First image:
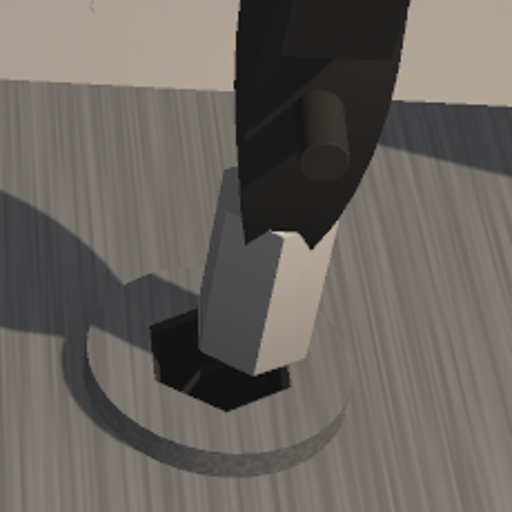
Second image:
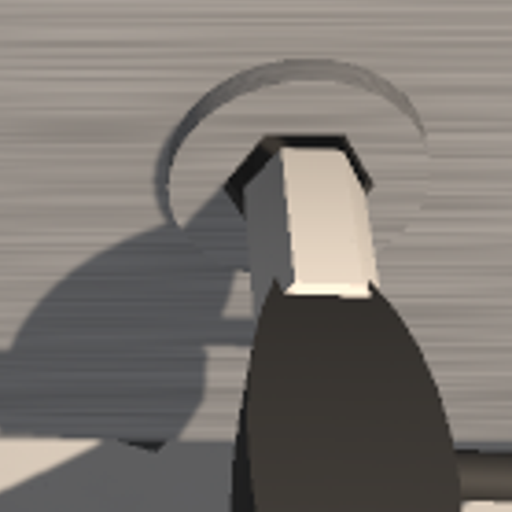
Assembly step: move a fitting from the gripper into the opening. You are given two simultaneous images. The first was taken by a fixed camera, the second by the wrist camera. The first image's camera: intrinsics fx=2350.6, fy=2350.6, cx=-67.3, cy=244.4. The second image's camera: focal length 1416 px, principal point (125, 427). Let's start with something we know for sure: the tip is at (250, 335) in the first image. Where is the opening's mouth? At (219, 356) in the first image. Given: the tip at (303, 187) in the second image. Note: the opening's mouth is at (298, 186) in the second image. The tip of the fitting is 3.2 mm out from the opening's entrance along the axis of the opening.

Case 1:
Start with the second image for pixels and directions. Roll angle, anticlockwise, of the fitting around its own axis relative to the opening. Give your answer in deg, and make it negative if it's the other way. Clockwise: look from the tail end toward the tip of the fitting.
-3
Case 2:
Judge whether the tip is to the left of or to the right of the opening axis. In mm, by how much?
0.6 mm right
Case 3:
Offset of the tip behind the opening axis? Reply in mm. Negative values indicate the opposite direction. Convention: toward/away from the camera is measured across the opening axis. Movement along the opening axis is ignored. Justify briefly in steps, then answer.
The second image: tip at (303, 187), opening at (298, 186)
The first image: tip at (250, 335), opening at (219, 356)
Let g be the gap along the axis, d the offset away from the second image's camera, and s the offset to the right in the second image
s ≈ 0.6 mm
In the second image it looks 0.2 mm out along the axis: 0.67 g + 0.74 d = 0.2
In the first image it looks 2.7 mm out along the axis: 0.73 g - 0.27 d - 0.63 s = 2.7
Solving: g = 3.2 mm, d = -2.7 mm
So: -2.7
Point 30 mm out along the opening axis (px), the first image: (266, 131)
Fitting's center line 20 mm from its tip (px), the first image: (282, 187)
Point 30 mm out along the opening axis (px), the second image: (322, 405)
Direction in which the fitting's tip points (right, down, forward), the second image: [0.00, -0.78, 0.62]
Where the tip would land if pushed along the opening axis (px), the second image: (301, 166)
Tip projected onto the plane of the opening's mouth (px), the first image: (245, 357)
